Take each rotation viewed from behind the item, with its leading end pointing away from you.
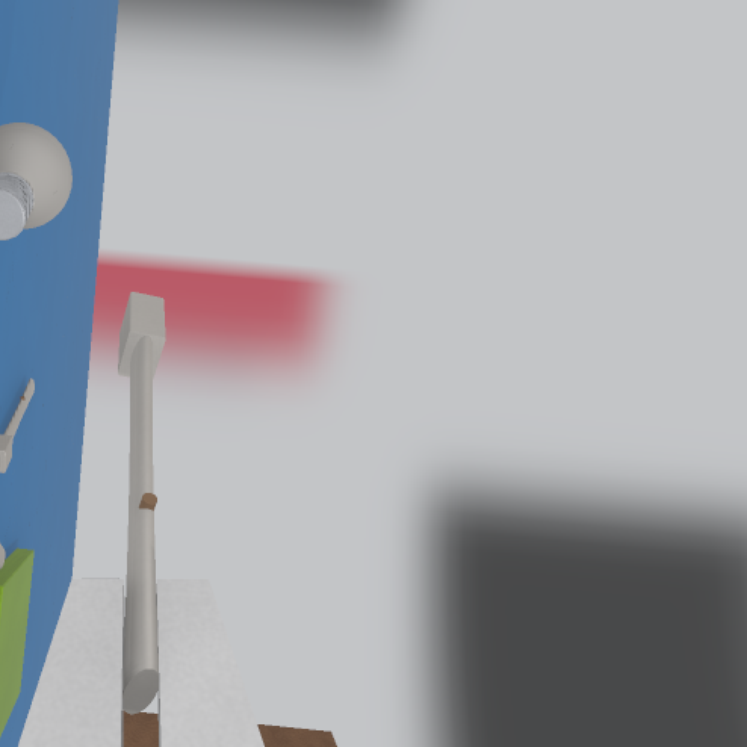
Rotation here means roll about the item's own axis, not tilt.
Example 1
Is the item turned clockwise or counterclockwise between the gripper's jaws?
clockwise
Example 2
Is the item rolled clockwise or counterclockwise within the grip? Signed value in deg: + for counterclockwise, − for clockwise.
-14
